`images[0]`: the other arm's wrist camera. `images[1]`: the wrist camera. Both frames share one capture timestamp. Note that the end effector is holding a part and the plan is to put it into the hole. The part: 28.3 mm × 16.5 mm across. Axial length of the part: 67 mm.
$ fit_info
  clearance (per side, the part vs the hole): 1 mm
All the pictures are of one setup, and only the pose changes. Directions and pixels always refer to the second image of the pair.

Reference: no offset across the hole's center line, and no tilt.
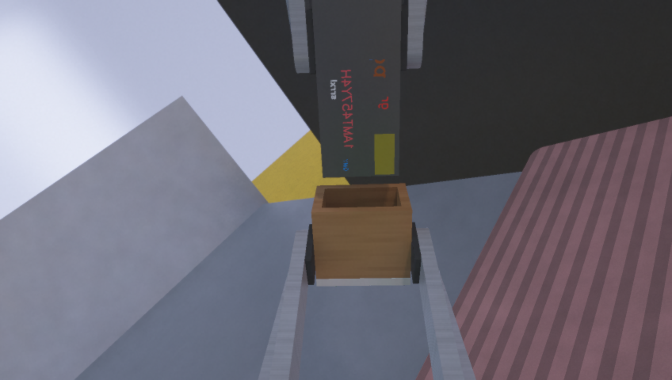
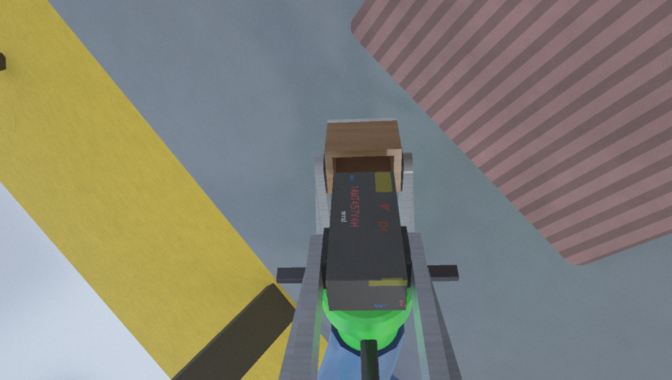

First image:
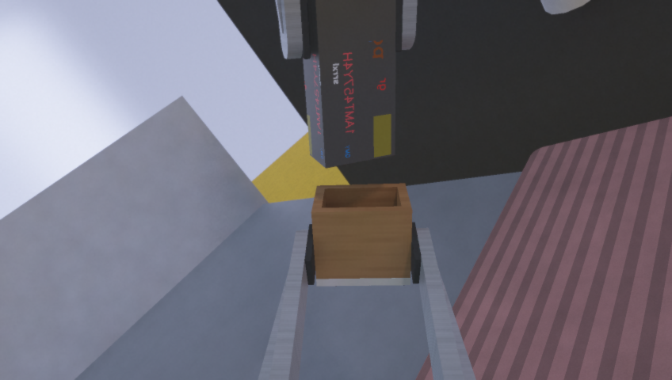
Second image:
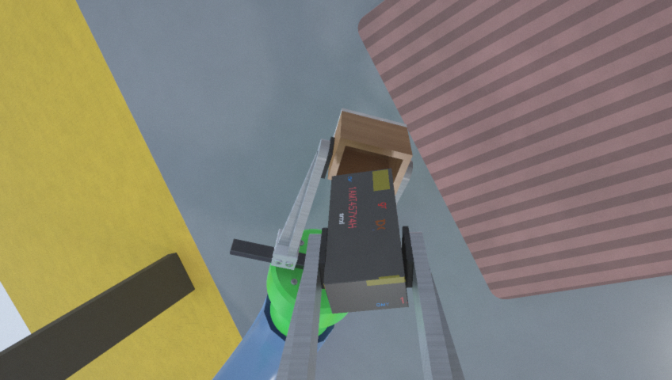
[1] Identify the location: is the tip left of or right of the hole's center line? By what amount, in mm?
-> 3.0 mm left
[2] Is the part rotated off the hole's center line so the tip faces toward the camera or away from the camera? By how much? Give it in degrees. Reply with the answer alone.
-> 0.0°
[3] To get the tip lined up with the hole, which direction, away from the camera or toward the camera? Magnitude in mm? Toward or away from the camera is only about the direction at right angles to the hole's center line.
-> 1.0 mm away
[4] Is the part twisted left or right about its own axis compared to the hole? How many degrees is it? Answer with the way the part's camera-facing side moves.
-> 25.1° left

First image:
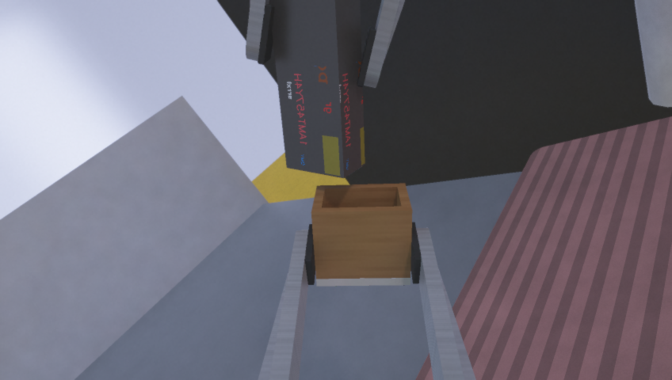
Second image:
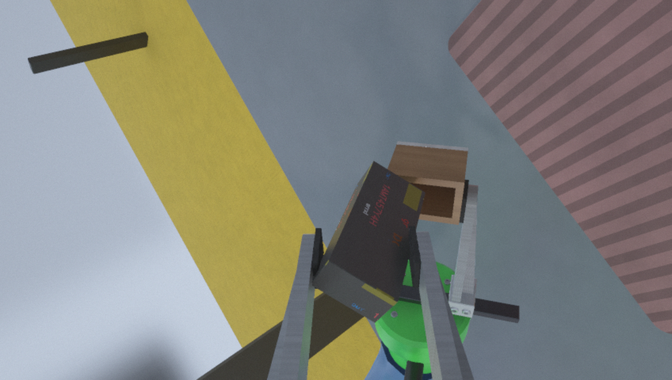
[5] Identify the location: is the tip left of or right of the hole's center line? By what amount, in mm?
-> 16.3 mm left
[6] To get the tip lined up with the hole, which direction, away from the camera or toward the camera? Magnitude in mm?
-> 8.5 mm away
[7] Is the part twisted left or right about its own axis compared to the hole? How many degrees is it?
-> 30.0° right

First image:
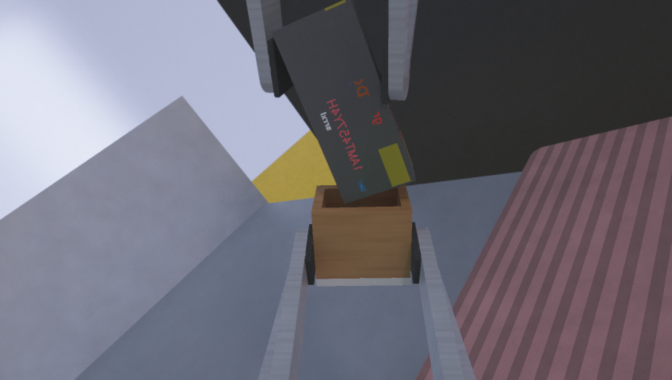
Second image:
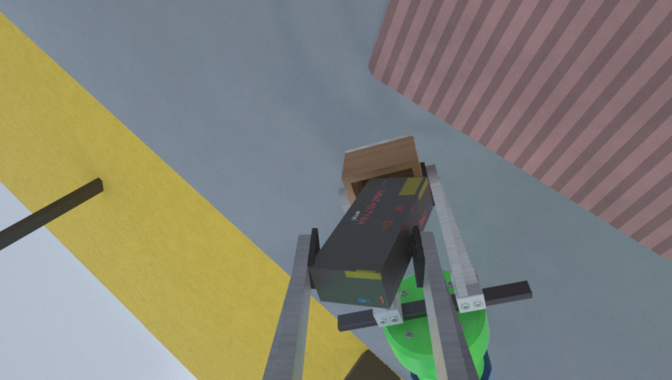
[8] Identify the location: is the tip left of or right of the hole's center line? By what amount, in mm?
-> 7.3 mm right
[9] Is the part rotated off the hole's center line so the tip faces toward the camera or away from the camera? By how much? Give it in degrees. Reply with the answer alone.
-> 1.9° toward
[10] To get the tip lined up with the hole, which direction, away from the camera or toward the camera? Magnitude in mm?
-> 1.7 mm away
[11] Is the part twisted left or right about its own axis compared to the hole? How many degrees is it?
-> 3.0° right

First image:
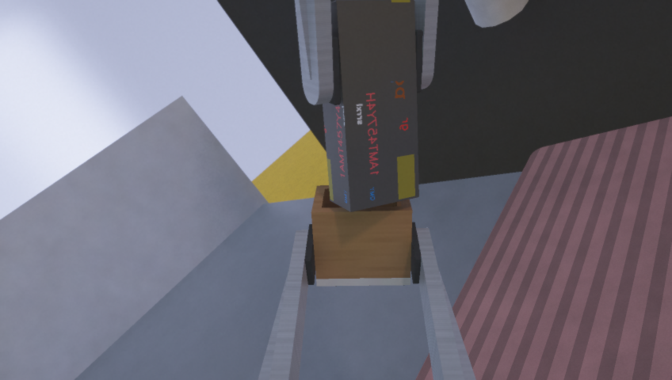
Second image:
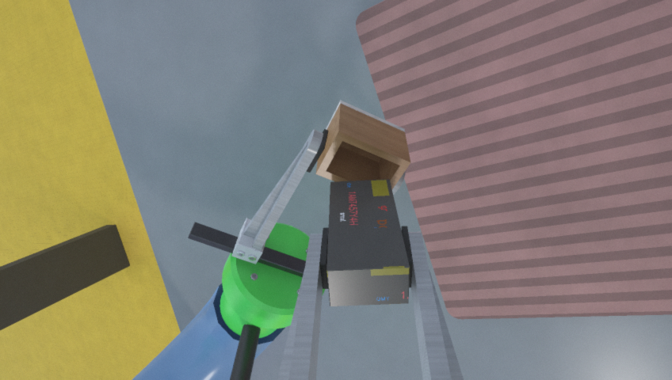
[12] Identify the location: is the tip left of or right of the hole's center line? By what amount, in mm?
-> 1.3 mm left
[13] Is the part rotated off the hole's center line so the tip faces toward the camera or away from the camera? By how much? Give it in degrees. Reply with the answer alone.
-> 8.0° away
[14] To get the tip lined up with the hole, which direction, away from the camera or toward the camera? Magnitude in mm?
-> 12.8 mm toward
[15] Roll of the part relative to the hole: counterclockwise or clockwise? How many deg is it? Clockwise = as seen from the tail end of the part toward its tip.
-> 28.4° counterclockwise

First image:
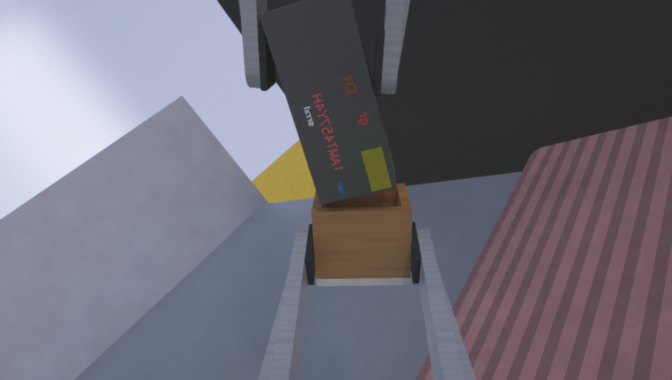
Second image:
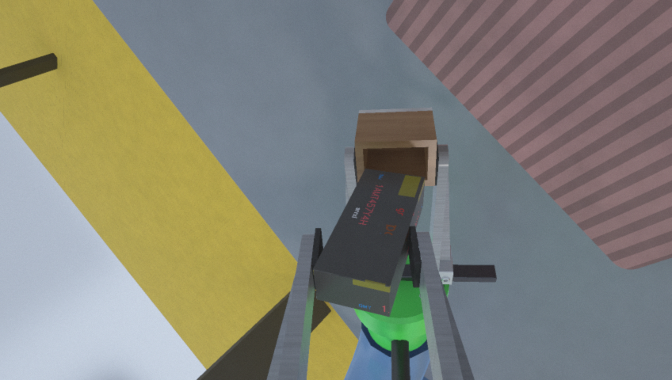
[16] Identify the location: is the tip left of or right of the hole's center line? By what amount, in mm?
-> 0.6 mm left
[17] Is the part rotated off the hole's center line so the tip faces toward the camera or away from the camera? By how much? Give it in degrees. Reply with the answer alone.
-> 0.0°
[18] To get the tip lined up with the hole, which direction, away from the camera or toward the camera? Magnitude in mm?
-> 7.7 mm toward
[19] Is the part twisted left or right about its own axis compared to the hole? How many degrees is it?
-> 2.0° right
